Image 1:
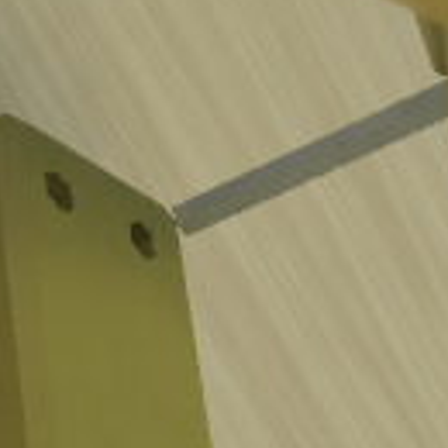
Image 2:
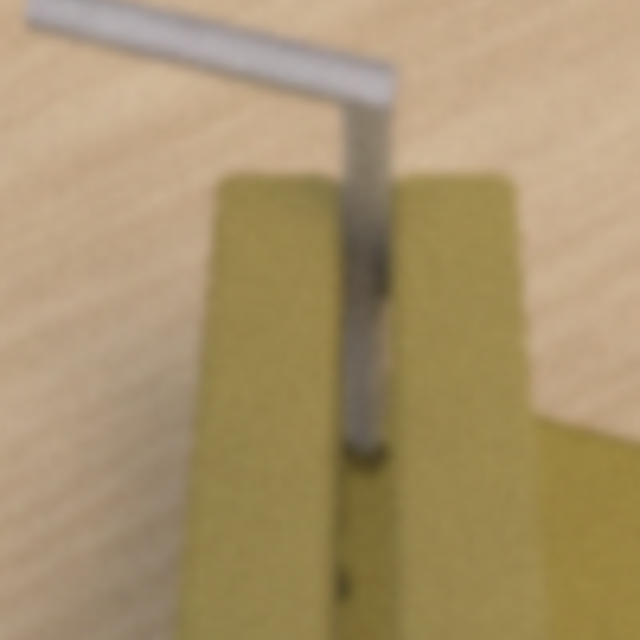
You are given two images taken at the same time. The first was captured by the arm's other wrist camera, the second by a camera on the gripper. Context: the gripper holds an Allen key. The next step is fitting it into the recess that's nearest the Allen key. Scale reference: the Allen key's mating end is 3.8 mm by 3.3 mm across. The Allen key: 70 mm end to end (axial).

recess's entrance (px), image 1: (143, 239)
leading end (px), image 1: (181, 221)
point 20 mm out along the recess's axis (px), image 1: (305, 163)
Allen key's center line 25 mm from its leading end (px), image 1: (391, 124)
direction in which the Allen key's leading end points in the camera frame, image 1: [-0.86, 0.32, 0.40]
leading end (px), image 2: (365, 434)
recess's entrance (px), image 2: (365, 452)
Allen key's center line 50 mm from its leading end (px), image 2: (366, 203)
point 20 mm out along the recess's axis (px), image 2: (365, 375)
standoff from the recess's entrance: 5.0 mm
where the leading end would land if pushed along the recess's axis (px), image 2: (365, 452)
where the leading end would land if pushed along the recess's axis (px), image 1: (142, 239)

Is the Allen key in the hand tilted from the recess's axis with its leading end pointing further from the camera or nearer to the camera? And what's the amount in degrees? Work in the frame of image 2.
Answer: 0°

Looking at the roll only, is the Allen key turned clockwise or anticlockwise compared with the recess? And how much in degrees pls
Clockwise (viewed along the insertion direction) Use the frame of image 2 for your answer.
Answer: Unclear from this view: probably between 26° clockwise and 15° anticlockwise. A closer look or another angle would help.
